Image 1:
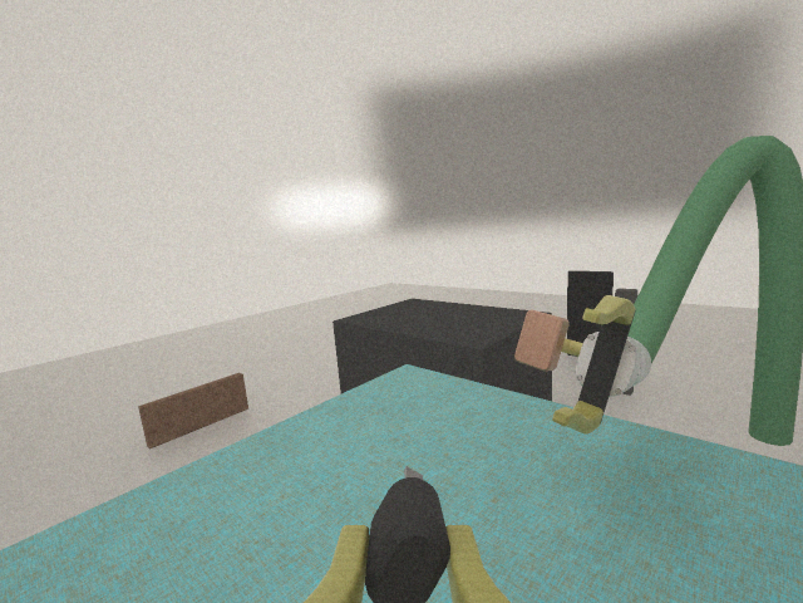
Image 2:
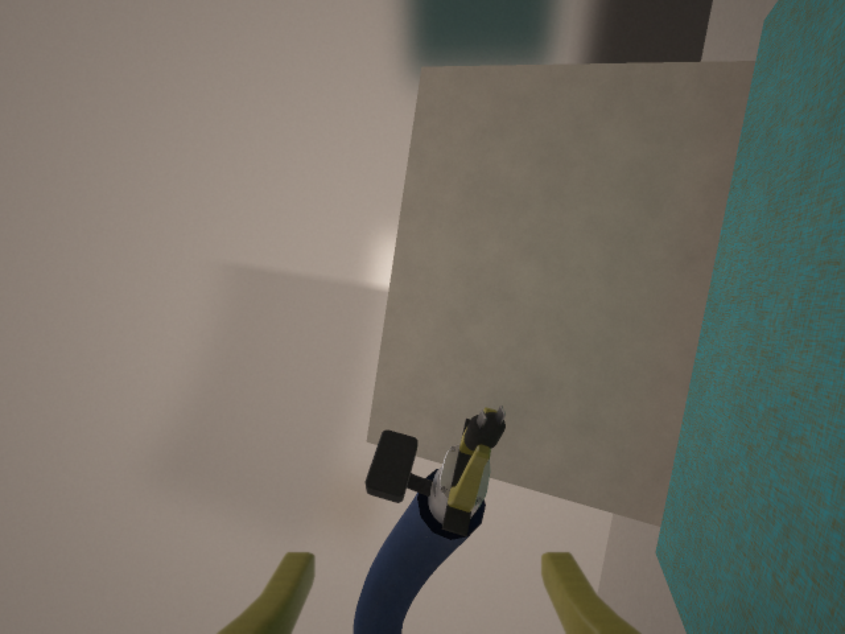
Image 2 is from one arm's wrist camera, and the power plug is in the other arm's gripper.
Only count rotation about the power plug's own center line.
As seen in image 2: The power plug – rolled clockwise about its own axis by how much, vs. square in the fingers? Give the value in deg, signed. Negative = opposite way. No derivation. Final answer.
-30
